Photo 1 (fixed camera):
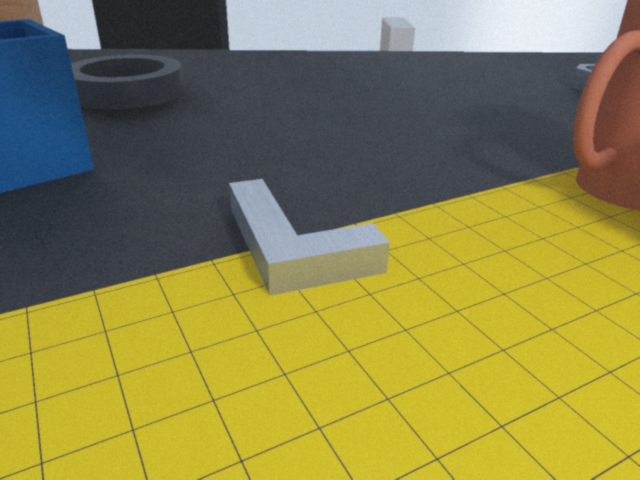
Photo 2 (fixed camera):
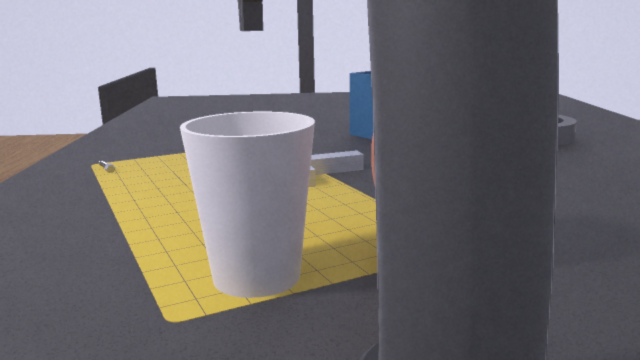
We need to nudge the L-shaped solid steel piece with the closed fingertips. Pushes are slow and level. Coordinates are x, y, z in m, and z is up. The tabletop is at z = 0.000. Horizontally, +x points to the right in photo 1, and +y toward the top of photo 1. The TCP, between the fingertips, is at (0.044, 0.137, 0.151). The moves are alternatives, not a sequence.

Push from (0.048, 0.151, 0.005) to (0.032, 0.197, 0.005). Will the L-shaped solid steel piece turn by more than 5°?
Yes

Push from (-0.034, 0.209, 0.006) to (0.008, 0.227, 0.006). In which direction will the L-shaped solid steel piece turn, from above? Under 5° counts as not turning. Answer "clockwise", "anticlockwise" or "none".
clockwise

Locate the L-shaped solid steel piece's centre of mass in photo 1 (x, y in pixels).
(288, 237)

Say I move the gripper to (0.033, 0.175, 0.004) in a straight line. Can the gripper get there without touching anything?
No.

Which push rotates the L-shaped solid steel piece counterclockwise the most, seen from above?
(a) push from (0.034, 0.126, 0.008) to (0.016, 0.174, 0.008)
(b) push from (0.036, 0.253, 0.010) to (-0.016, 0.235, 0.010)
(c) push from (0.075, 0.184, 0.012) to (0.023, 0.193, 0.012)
(b)

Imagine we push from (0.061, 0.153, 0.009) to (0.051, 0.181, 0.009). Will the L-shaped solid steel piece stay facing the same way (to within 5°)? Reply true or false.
false

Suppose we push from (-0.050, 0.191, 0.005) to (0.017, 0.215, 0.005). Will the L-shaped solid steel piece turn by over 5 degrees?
Yes

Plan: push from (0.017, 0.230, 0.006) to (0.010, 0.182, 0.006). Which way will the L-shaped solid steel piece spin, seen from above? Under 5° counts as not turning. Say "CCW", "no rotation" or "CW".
no rotation

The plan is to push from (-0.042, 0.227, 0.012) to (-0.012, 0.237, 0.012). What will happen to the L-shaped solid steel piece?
It slides, and turns clockwise by about 20° (seen from above).

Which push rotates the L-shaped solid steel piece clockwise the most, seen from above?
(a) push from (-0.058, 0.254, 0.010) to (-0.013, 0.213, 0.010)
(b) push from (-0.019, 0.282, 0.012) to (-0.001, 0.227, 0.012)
(a)

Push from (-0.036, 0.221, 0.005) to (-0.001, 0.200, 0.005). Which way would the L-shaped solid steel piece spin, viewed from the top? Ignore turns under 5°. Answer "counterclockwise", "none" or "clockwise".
clockwise
